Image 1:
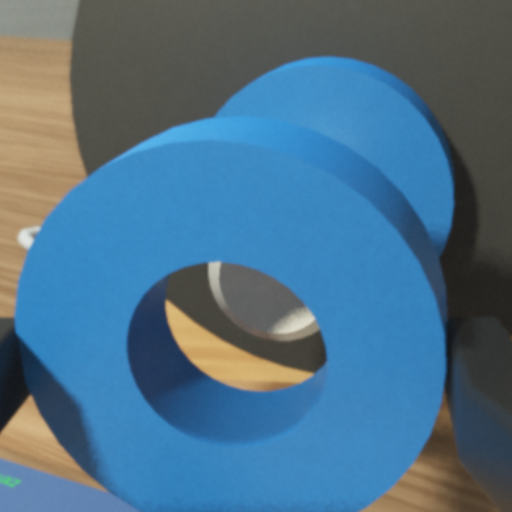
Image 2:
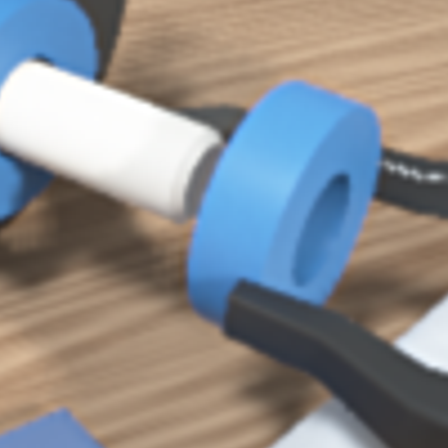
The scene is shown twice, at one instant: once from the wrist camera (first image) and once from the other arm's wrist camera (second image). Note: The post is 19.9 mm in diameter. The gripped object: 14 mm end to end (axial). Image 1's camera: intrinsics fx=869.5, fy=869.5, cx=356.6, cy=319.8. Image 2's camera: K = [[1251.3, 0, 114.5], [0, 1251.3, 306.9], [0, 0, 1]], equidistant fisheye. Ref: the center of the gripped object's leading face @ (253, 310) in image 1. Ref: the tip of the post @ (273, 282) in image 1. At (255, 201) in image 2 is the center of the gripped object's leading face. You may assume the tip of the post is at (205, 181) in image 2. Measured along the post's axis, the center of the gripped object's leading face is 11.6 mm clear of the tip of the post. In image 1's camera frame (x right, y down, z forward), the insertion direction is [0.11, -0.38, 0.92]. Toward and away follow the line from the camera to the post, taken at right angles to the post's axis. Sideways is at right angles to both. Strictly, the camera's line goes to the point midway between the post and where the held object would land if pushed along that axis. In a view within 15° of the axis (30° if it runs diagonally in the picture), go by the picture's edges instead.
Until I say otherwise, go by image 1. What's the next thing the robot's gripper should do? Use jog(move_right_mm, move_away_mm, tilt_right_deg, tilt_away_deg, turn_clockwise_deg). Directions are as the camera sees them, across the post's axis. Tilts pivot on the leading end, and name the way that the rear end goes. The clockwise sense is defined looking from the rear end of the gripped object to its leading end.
jog(0.3, 0.0, 0, 0, 0)
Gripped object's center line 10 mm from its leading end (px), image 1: (235, 342)
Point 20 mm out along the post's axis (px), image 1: (240, 338)
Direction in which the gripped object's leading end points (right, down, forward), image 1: [0.11, -0.39, 0.92]
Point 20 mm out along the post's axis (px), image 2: (294, 218)
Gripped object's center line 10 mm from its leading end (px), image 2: (301, 221)
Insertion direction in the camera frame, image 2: [-0.82, -0.39, 0.42]
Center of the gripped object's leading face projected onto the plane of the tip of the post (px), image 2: (204, 180)
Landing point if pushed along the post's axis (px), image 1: (271, 280)
